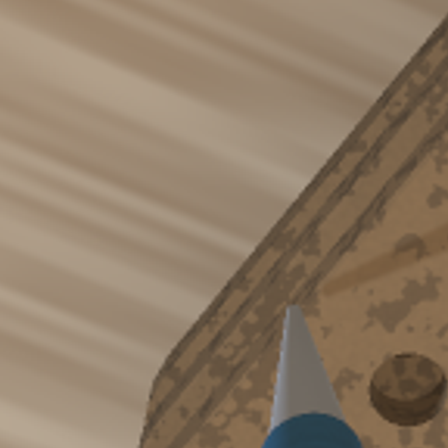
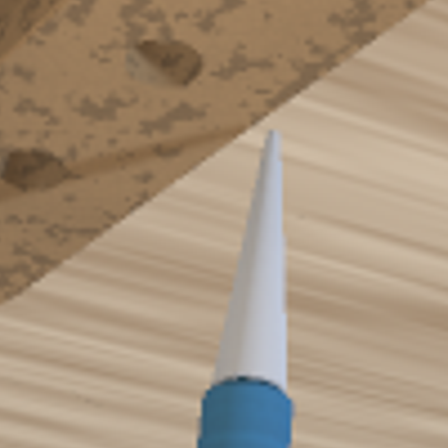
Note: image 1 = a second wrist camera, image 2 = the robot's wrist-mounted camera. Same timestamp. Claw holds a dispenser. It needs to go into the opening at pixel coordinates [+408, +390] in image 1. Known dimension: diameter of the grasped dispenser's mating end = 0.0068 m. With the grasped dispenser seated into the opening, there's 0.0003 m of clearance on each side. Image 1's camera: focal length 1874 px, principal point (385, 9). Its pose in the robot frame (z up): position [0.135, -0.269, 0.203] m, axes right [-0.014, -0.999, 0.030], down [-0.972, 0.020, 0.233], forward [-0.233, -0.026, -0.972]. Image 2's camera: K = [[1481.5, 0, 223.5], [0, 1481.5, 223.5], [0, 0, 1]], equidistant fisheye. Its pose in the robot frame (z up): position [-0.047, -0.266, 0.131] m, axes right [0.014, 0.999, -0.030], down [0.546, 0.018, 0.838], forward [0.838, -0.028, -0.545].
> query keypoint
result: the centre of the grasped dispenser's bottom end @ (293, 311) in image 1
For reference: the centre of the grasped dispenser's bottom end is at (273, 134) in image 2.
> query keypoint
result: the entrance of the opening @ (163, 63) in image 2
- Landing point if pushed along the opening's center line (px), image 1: (294, 304)
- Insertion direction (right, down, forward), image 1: [-0.03, -0.23, 0.97]
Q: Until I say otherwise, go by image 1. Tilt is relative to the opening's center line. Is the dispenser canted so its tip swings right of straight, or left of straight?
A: Left
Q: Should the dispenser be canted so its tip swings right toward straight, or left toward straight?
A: Right
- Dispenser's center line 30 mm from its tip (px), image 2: (246, 412)
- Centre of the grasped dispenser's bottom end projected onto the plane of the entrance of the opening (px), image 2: (273, 121)
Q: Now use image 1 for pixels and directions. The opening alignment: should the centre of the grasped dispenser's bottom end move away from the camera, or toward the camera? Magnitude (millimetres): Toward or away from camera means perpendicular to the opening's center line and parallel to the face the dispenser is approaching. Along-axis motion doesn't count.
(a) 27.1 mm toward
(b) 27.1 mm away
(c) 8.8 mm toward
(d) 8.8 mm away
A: d
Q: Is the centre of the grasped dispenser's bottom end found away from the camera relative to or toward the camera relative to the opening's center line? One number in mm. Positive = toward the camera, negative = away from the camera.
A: 8.8
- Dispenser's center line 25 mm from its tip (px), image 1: (308, 436)
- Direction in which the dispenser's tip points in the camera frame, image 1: [-0.09, -0.23, 0.97]
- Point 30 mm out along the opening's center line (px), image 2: (144, 346)
